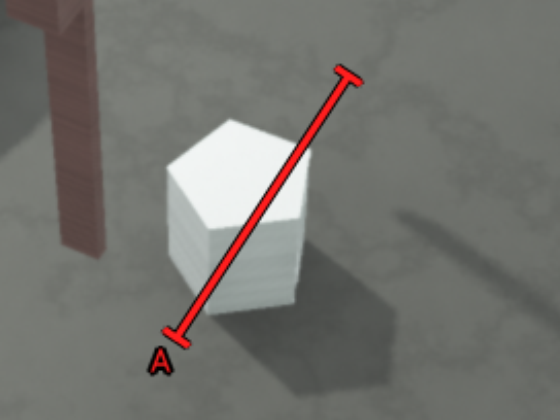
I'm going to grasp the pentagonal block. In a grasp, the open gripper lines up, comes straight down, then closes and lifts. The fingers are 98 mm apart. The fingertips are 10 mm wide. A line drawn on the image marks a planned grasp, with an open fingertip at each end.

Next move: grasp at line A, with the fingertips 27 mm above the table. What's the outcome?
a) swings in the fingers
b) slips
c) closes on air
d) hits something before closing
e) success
e
